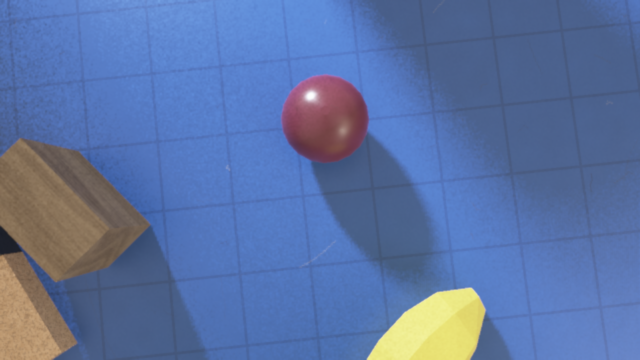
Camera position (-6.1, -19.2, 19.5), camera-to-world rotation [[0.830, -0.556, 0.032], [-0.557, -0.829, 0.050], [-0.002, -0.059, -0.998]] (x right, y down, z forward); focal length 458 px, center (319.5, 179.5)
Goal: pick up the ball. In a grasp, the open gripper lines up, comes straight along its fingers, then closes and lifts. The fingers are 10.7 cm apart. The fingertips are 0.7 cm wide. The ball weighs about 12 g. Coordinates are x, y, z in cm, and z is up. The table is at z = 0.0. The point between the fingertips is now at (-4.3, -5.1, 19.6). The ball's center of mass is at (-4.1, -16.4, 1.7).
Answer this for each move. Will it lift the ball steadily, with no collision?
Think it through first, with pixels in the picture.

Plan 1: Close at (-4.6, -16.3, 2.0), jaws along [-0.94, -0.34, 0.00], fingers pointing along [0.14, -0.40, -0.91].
Open fingertips: (228, 234) and (393, 13)
Their height above the table: 2.0 cm
Way in: clear.
The fingers overlap it by 1.4 cm from their tips.
Width at the pads: 3.3 cm
Once gripped, the pads press on it about 15° from head-on.
Weight: about 12 g
Center of mass: (325, 119)
The pads can hold that.
Answer: Yes
